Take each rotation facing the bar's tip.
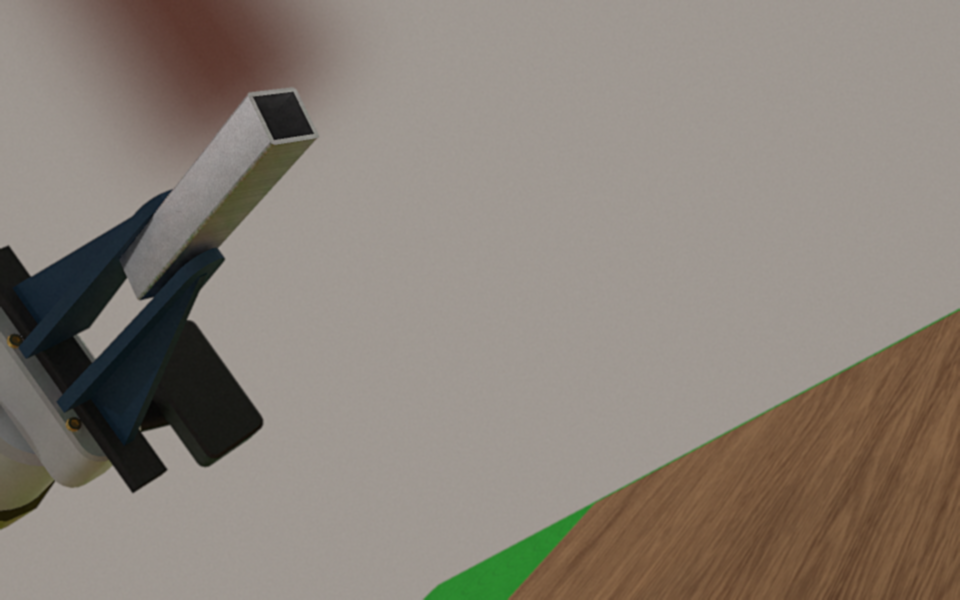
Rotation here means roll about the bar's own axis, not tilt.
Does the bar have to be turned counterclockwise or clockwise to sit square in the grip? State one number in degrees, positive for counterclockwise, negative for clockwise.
12
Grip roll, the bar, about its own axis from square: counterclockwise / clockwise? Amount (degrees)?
Clockwise, 12 degrees
